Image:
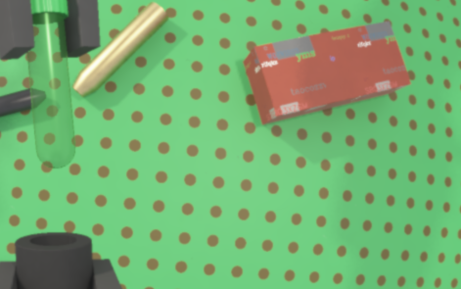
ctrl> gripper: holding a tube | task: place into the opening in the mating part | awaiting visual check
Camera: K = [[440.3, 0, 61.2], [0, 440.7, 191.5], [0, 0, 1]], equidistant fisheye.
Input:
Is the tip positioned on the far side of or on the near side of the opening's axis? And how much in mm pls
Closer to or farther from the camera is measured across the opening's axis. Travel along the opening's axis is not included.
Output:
near side, 0.8 mm
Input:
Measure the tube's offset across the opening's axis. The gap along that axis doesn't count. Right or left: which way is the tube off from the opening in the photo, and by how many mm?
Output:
Right, 2.4 mm
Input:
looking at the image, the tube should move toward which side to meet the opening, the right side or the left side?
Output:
the left side
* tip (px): (57, 168)
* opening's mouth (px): (53, 240)
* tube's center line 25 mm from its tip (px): (51, 105)
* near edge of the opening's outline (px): (53, 245)
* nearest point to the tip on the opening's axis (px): (51, 168)
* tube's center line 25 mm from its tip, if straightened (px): (56, 105)
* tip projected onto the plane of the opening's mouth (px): (59, 240)
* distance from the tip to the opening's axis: 2.6 mm
